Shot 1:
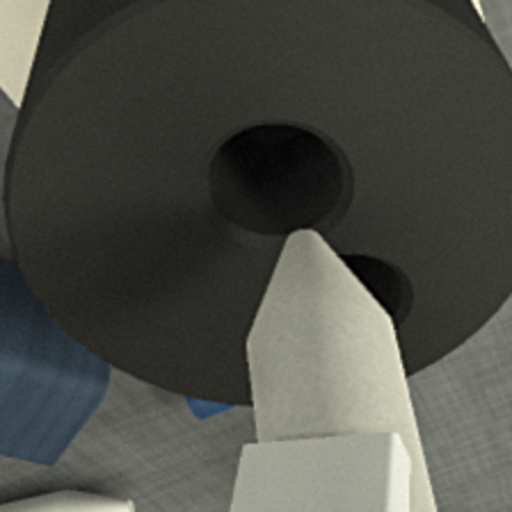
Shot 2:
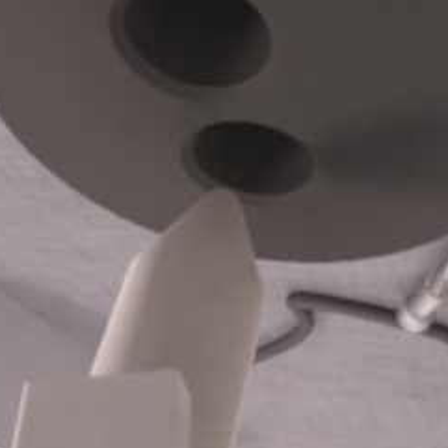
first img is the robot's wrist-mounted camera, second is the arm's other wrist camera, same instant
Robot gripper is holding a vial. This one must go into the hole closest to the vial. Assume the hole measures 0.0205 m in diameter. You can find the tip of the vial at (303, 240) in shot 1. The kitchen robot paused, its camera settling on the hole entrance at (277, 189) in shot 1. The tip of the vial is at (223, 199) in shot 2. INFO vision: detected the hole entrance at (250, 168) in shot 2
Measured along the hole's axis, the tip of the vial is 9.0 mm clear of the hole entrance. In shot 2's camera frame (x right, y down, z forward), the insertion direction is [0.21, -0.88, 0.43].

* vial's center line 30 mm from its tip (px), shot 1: (334, 416)
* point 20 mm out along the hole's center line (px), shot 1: (288, 273)
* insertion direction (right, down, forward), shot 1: [-0.21, -0.71, 0.67]
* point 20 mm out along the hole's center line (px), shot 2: (225, 275)
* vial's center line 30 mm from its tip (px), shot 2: (175, 361)
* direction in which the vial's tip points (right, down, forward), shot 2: [0.22, -0.77, 0.59]
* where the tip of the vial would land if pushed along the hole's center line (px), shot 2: (234, 152)
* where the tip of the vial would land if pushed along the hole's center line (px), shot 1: (297, 205)
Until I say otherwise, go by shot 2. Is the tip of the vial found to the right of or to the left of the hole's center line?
left
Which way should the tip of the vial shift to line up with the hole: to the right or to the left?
right
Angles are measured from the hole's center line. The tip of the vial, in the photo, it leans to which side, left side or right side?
right
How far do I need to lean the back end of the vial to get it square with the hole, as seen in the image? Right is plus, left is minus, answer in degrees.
2°
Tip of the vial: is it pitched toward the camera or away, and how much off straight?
Away, 11°
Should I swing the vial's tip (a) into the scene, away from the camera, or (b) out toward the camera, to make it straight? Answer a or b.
b
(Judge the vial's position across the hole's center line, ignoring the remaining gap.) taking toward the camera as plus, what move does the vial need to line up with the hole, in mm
-3.1 mm
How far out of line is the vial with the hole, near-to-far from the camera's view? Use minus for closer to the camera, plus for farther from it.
-3.1 mm
